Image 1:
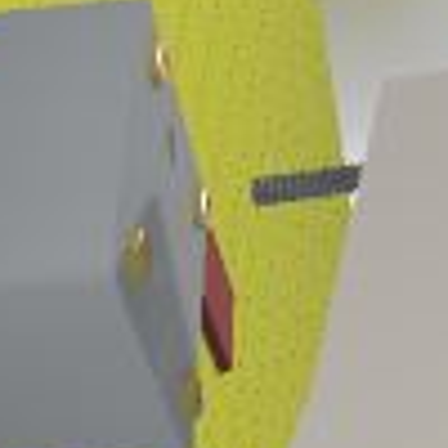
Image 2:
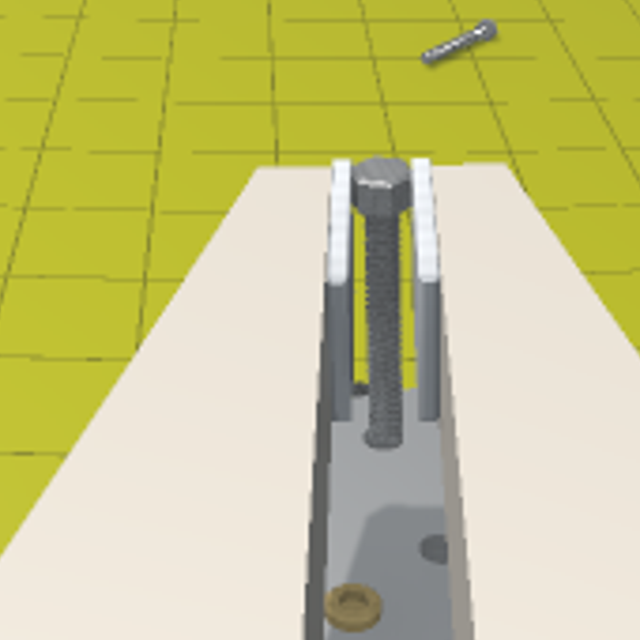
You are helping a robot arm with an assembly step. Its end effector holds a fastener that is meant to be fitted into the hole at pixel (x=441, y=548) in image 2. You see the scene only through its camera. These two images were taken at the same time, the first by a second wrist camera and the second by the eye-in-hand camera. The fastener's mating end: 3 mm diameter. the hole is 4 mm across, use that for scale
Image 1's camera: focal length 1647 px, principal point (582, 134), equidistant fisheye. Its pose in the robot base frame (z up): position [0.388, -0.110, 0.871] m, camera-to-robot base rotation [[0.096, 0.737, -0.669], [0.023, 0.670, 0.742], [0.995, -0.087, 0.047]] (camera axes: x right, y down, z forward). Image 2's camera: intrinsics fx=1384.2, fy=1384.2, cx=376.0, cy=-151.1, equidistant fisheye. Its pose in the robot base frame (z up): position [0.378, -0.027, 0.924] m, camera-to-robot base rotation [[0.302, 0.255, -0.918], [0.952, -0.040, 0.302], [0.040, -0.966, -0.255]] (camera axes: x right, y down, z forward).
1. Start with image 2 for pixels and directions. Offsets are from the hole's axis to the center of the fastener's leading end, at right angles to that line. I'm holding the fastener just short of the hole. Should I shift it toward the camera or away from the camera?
I should shift it toward the camera.

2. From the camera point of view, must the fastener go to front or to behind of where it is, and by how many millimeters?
To front, 4.3 mm
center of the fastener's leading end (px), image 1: (253, 192)
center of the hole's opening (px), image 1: (159, 275)
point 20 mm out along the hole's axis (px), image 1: (370, 257)
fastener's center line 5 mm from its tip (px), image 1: (305, 185)
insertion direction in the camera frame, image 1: [-1.00, 0.09, -0.05]
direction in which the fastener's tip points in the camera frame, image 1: [-0.99, 0.14, -0.03]
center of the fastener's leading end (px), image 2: (385, 435)
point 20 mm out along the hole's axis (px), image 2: (457, 372)
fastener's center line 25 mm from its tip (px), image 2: (382, 186)
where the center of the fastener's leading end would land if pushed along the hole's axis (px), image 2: (381, 513)
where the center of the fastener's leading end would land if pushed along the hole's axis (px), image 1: (155, 201)

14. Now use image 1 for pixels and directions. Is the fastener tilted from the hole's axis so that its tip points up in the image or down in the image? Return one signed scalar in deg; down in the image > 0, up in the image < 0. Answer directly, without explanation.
3

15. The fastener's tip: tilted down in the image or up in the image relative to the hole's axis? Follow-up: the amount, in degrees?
down, 3°
